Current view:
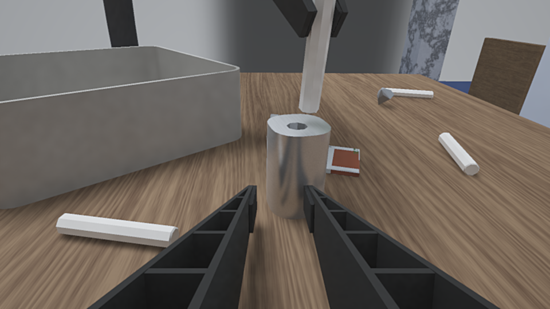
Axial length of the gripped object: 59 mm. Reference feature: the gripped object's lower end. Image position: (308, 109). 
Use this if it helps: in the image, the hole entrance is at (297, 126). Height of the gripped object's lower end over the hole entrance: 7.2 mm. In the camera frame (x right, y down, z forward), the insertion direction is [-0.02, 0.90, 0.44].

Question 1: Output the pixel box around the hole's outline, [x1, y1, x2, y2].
[286, 122, 307, 129]
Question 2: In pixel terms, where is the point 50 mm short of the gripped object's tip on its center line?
(322, 5)
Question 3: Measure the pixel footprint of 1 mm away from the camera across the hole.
0.7
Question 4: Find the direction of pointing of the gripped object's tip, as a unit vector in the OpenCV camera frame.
[-0.06, 0.82, 0.58]
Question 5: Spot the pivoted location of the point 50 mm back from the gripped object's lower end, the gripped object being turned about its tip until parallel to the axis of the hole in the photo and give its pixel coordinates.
(316, 4)
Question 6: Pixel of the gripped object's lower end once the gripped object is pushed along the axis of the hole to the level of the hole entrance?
(307, 122)
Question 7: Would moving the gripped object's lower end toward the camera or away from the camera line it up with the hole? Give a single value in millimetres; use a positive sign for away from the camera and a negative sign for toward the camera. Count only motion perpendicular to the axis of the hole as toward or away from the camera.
-6.4
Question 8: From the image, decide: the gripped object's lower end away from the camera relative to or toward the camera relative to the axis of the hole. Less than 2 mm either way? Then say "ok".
away
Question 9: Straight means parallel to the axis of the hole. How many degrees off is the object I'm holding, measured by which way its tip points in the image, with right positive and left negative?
-2.9°
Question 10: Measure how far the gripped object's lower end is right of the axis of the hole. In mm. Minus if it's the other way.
5.4
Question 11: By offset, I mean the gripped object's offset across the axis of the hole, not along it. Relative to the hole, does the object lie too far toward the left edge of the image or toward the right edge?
It lies too far toward the right edge.
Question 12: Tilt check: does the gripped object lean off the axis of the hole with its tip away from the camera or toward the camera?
away
